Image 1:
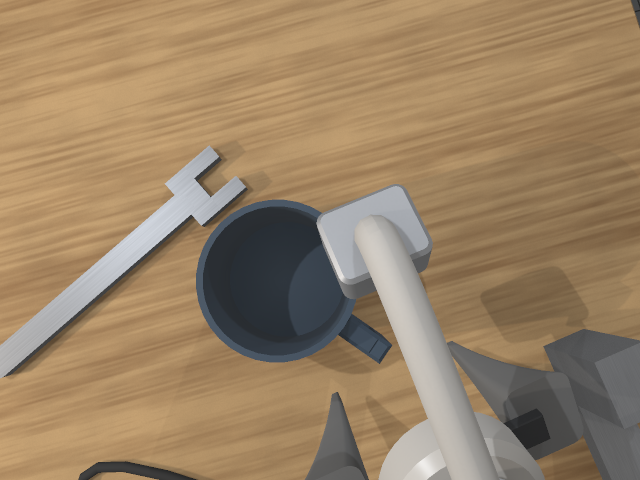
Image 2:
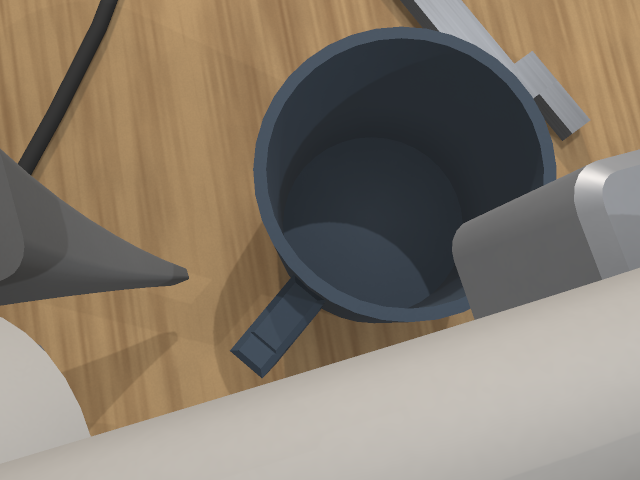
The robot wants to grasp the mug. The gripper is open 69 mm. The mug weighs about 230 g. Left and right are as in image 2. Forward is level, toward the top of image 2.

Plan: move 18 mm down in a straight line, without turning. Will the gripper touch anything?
No.
